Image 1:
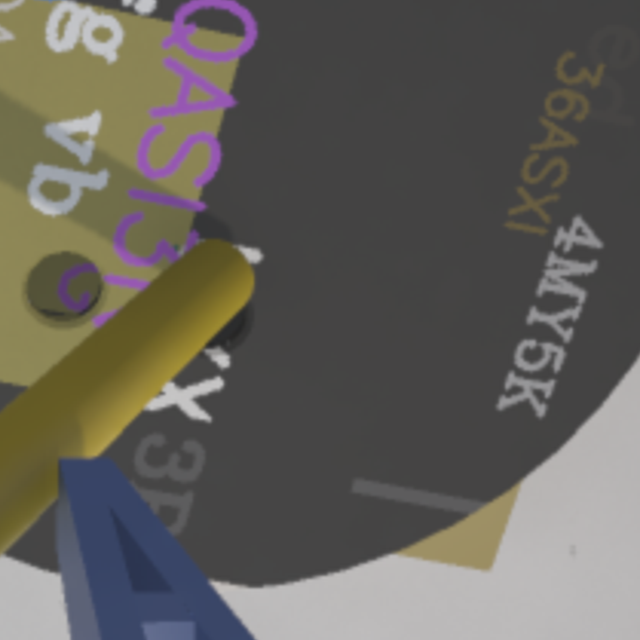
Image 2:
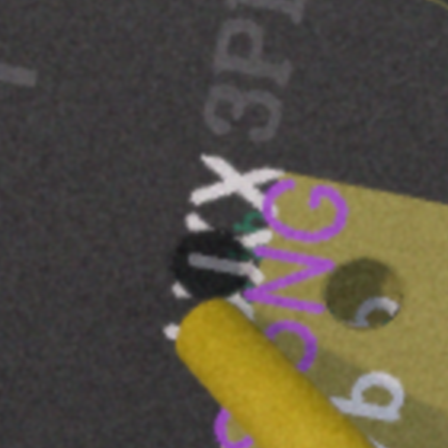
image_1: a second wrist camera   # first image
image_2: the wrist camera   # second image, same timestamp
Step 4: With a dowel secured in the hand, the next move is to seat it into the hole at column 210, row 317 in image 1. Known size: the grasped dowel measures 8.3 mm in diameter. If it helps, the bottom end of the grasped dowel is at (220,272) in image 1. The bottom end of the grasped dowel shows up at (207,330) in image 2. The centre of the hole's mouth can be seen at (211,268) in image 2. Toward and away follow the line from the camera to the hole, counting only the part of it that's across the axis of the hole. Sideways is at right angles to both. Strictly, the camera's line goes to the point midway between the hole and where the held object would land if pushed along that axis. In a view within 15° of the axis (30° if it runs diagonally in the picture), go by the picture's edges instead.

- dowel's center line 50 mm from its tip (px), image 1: (25,457)
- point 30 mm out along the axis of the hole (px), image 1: (275,470)
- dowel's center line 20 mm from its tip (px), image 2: (291,421)
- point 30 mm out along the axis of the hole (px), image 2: (172,401)
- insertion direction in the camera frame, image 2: [-0.03, -0.25, 0.97]
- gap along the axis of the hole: 1.9 mm
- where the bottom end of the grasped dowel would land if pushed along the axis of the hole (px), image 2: (209,322)
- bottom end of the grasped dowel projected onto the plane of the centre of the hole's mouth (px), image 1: (217,265)

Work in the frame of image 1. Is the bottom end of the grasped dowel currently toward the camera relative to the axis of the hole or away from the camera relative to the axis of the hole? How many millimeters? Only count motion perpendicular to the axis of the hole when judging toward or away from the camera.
toward, 5.8 mm

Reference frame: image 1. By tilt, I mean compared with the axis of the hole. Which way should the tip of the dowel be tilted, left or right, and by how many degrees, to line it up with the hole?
Left, 26 degrees

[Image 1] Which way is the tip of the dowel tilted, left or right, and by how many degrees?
Right, 26 degrees

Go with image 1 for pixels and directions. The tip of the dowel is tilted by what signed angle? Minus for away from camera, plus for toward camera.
-19°
